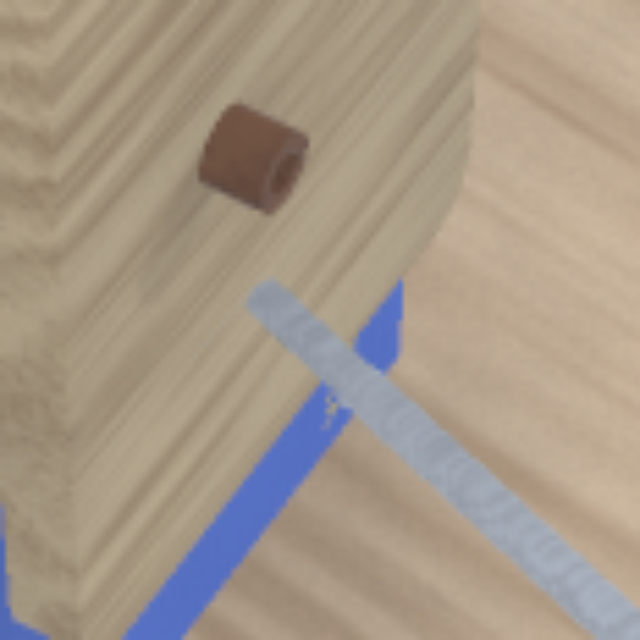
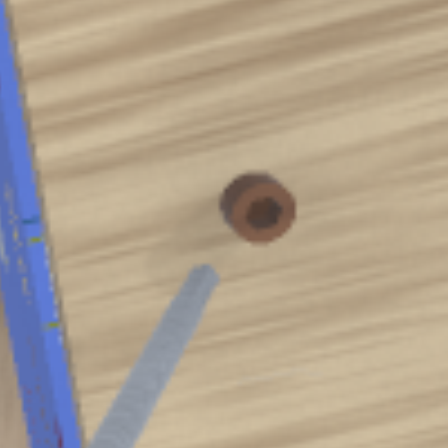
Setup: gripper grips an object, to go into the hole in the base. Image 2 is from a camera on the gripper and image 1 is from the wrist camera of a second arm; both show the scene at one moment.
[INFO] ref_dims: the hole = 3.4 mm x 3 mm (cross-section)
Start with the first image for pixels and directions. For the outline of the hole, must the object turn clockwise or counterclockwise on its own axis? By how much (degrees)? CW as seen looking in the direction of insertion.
Unclear from this view: somewhere between 7 degrees clockwise and 27 degrees counterclockwise. I'd look again from closer, or from another side.

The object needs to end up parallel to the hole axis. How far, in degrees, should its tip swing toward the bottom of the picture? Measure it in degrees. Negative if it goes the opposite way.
14

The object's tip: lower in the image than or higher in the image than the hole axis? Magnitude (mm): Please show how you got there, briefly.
Tip at [261, 295], hole at [284, 173]
Gap along the axis ≈ 2.3 mm
Pushed straight in, it lands at [230, 280]
Its miss has a component of 120.1 px toward the bottom of the picture
Scale that way ≈ 15.61 px/mm
Offset = 120.1 / 15.61 = 7.7 mm
Answer: lower, 7.7 mm

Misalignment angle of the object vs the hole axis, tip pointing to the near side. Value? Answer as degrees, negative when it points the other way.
-15
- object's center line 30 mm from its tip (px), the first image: [563, 574]
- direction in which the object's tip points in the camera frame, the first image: [-0.61, -0.63, 0.49]
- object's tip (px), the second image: [203, 278]
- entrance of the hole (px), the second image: [263, 213]
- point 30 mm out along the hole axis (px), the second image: [357, 307]
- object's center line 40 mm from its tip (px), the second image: [124, 422]
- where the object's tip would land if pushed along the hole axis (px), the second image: [197, 271]
